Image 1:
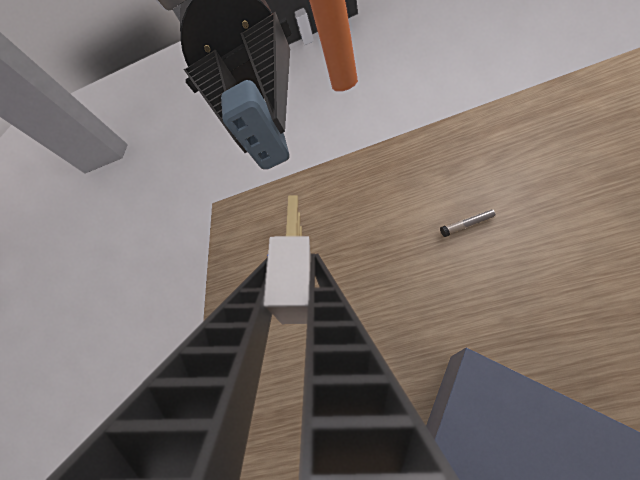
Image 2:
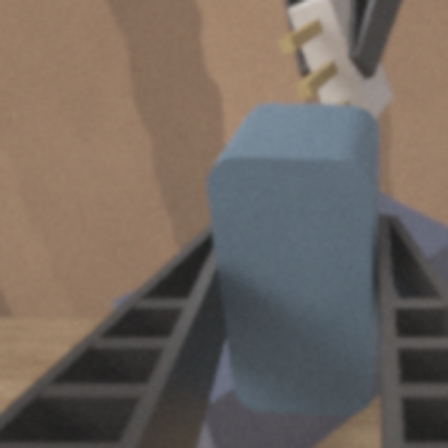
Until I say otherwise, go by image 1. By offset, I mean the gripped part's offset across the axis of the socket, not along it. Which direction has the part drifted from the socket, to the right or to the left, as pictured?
It has drifted to the right.
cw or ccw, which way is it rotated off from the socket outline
cw
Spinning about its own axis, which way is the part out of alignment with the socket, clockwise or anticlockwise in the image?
It's out clockwise.
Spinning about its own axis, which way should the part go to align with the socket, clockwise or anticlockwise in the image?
It should go anticlockwise.
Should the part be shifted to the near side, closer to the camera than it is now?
No
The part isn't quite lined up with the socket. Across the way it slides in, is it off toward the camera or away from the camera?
toward
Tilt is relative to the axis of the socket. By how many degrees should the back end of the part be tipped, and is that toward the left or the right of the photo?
13°, toward the right.
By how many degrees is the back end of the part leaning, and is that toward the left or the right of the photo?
13°, toward the left.
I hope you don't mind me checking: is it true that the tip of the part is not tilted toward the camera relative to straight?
No
